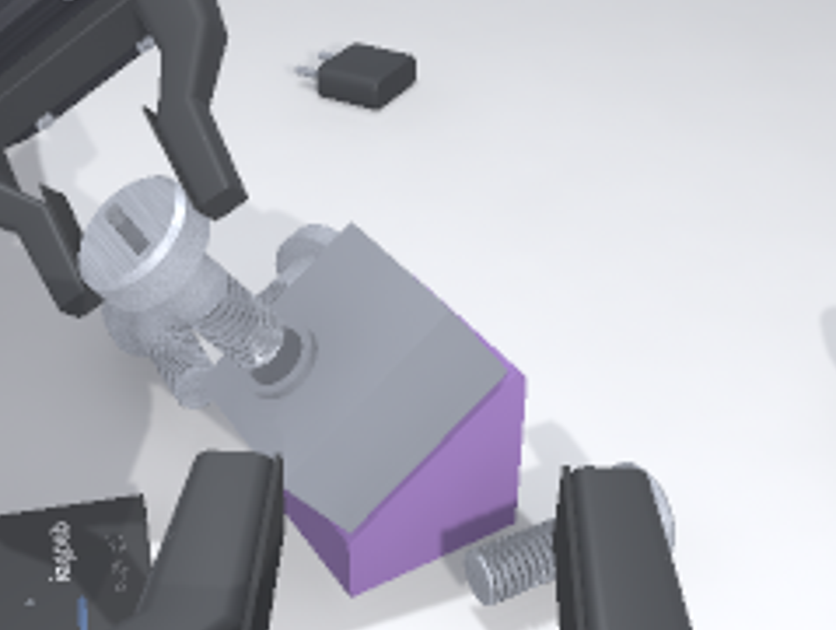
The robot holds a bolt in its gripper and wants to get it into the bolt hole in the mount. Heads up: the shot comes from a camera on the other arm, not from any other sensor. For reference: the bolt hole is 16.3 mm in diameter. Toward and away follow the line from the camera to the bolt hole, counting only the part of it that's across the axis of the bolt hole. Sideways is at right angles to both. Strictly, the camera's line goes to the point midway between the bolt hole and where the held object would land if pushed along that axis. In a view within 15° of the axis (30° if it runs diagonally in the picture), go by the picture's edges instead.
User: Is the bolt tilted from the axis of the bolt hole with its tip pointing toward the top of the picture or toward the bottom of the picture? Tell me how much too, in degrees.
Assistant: 1° down
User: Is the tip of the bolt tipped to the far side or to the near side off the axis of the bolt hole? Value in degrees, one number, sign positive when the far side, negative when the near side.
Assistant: 0
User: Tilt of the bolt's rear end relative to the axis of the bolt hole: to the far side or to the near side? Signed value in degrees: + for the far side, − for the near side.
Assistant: 0
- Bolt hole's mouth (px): (275, 356)
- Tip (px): (259, 342)
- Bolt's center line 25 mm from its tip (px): (200, 292)
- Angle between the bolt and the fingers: 66°
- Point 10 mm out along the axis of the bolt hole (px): (252, 337)
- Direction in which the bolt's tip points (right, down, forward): [0.51, 0.41, 0.75]
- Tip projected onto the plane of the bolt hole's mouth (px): (275, 355)
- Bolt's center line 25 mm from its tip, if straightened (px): (199, 293)
